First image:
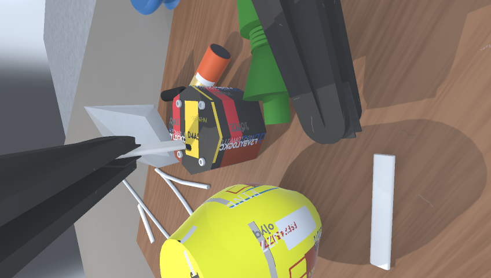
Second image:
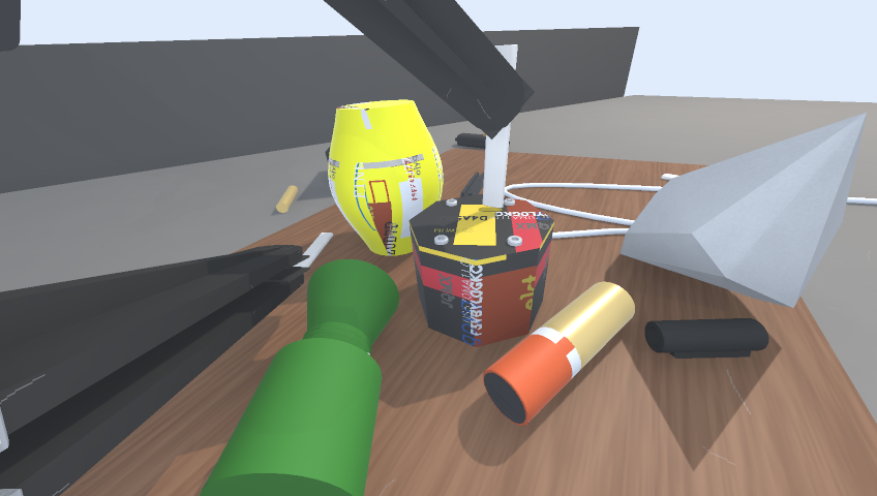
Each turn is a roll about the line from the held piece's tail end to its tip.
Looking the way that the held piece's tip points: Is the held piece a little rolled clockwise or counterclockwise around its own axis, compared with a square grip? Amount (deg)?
clockwise, 21.5°
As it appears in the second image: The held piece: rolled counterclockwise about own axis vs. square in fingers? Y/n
no
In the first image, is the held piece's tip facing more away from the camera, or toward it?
away
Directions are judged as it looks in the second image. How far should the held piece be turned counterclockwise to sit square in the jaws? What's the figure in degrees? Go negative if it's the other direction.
21.5
